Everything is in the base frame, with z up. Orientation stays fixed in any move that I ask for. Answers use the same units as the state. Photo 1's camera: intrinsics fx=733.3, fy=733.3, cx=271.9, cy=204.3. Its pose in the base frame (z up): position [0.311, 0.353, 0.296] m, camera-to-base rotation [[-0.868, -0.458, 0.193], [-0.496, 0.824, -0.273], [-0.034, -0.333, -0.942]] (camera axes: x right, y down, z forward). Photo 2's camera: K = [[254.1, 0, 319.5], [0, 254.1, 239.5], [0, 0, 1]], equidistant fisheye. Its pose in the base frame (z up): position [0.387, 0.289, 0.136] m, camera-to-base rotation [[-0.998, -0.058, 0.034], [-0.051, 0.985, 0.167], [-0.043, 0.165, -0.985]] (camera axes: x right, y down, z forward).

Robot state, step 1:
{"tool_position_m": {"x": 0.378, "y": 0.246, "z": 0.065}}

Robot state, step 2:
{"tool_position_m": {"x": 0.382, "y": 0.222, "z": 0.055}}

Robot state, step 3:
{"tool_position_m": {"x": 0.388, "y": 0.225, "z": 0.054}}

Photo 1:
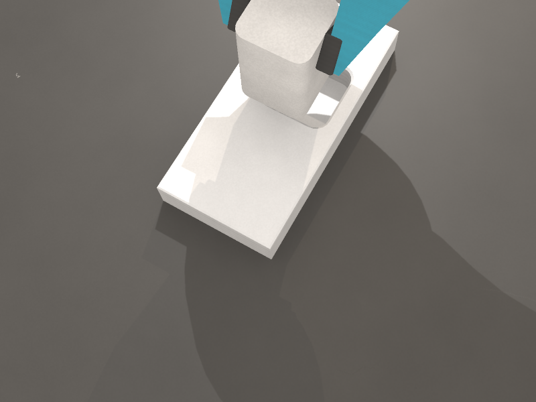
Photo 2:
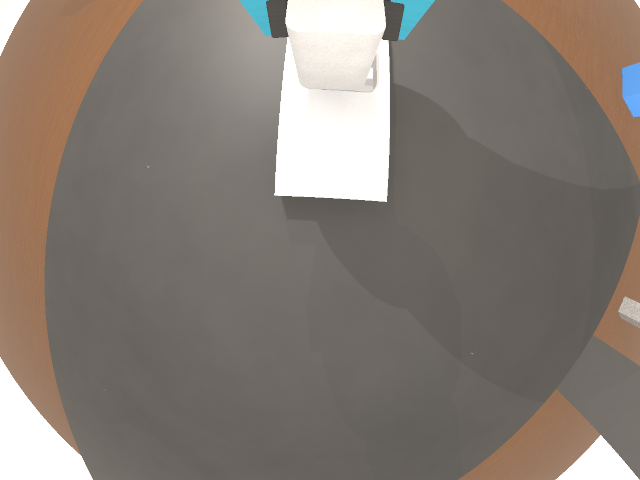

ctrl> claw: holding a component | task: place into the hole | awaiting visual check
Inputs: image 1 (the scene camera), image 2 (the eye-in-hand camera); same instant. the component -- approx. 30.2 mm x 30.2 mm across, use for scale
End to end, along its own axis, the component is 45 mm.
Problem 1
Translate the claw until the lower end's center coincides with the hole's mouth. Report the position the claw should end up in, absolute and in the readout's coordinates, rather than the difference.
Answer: {"x": 0.381, "y": 0.220, "z": 0.045}
